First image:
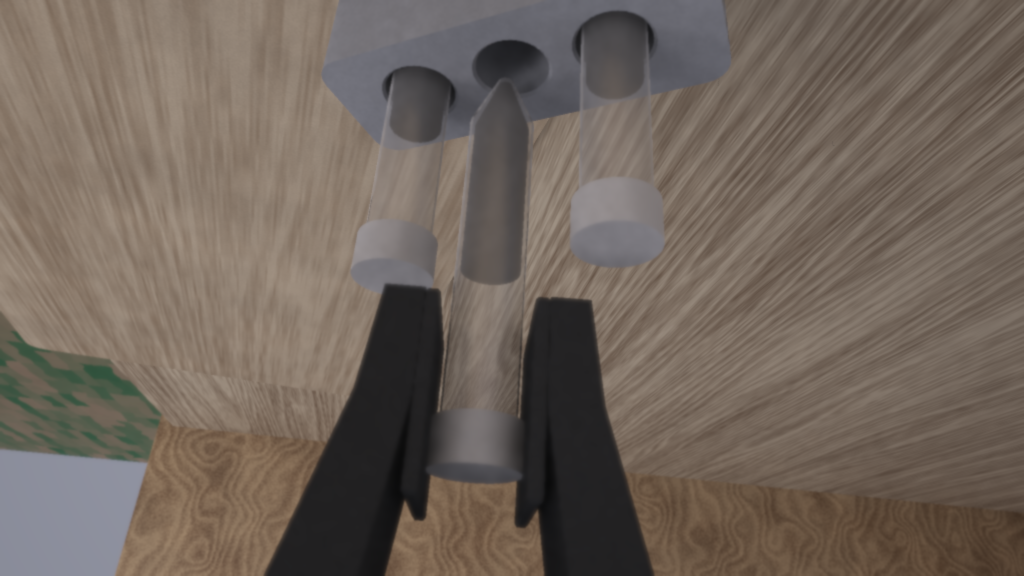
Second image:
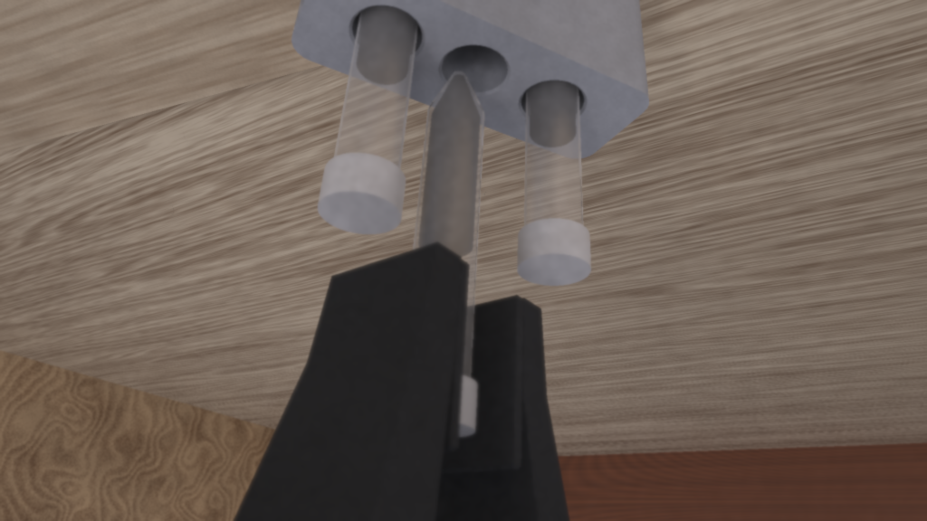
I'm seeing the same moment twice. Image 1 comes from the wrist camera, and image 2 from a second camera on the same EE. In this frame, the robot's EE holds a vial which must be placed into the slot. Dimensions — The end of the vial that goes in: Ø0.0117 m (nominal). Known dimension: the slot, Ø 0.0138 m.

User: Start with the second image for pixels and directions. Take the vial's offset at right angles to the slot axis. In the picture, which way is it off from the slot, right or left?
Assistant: left
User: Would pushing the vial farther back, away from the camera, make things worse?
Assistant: Yes
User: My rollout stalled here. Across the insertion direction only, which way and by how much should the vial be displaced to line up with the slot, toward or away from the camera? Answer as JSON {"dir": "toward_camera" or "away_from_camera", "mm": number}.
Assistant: {"dir": "toward_camera", "mm": 1}
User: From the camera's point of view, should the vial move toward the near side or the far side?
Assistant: Toward the near side.
